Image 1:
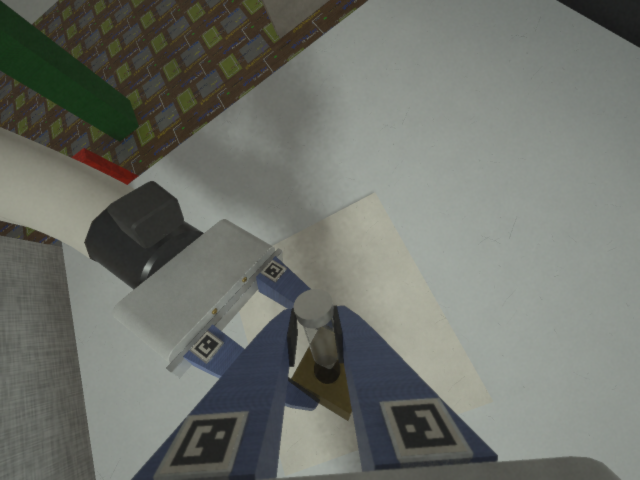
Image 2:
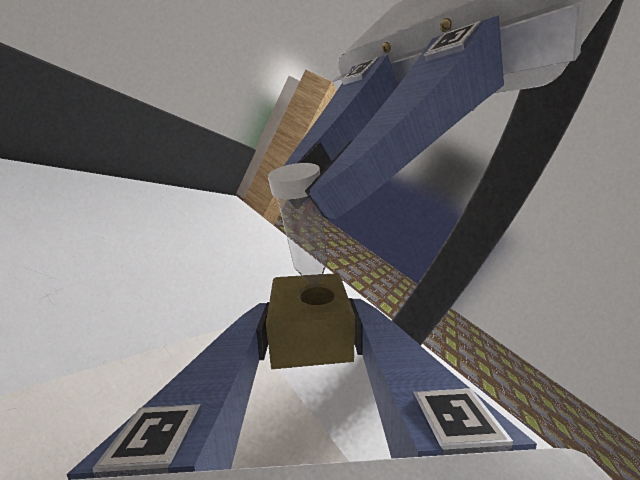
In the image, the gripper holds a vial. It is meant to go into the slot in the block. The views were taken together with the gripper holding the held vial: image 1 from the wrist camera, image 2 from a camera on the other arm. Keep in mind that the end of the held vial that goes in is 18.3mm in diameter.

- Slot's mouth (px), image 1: (327, 368)
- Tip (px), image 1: (329, 365)
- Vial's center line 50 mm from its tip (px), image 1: (317, 320)
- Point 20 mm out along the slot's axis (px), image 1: (326, 358)
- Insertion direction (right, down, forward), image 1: [0.03, 0.67, 0.74]
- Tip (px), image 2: (314, 284)
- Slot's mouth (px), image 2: (317, 293)
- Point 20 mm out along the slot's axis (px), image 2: (316, 261)
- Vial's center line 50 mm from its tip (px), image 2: (299, 204)
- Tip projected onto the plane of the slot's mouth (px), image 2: (315, 292)
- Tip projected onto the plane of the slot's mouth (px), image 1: (329, 368)

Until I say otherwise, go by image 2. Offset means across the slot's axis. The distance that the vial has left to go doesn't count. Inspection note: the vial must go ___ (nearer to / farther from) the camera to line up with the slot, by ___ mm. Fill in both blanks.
Nearer to, 1.4 mm

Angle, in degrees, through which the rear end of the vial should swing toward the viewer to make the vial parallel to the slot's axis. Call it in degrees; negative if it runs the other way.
-13

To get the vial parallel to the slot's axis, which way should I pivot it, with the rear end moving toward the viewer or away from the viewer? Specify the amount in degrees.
Away, 13°

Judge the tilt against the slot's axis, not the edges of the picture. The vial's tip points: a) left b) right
b

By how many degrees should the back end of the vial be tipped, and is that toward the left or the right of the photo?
6°, toward the right.

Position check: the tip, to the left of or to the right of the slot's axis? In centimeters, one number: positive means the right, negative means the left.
-0.11

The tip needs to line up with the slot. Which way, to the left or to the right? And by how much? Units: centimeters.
Right, 0.11 cm
